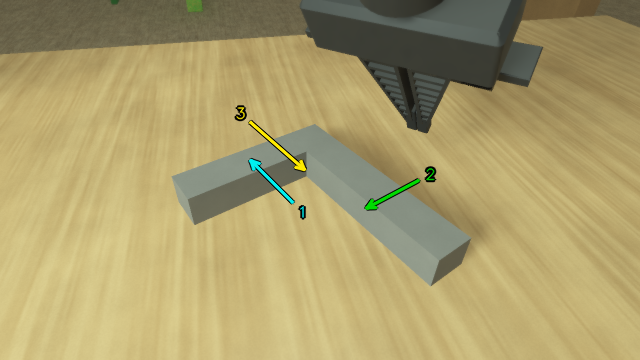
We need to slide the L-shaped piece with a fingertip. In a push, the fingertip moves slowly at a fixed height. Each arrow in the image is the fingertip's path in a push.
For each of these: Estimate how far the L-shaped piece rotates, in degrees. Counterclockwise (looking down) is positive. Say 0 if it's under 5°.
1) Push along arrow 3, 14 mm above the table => 0
